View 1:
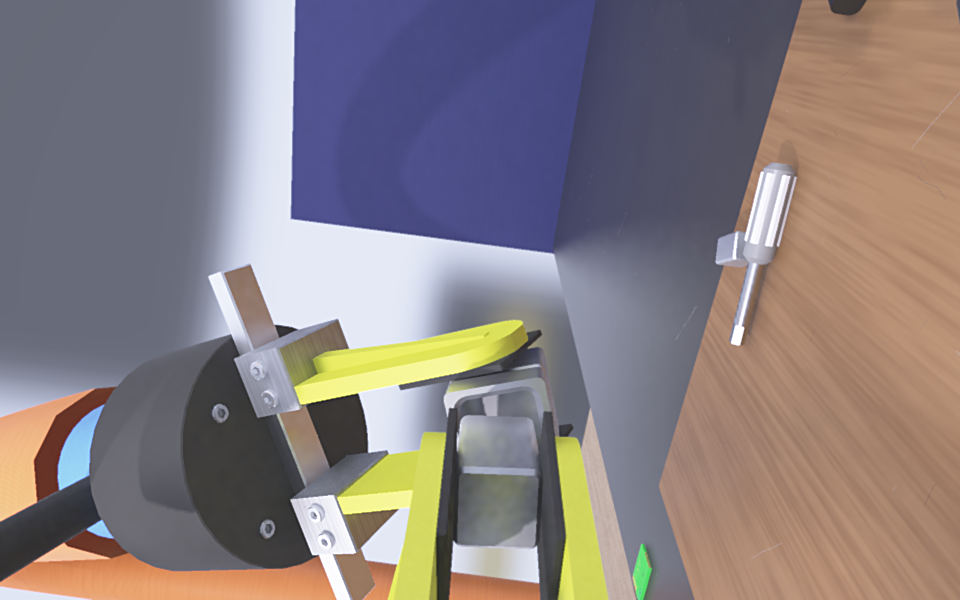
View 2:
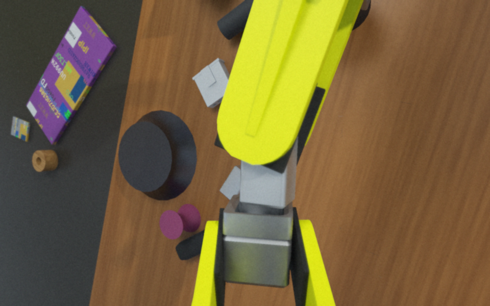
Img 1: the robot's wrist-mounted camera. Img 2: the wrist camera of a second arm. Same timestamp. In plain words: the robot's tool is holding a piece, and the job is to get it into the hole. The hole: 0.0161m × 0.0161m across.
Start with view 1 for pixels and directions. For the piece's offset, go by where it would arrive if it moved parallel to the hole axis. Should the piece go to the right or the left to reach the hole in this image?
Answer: The right
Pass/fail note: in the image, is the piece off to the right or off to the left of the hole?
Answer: Off to the left
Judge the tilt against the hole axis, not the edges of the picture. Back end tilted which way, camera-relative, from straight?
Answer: Toward the camera.
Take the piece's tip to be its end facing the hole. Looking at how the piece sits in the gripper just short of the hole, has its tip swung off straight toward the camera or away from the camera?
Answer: Its tip has swung 2° away from the camera.
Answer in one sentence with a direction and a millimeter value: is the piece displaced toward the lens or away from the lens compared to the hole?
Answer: It is displaced 3 mm away from the lens.
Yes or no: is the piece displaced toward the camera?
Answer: No
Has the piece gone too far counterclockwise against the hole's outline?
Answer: No
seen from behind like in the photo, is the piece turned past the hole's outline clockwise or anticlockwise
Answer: clockwise
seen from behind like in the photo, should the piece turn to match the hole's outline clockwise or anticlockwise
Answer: anticlockwise
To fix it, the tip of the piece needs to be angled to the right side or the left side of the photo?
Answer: It needs to be angled to the right side.
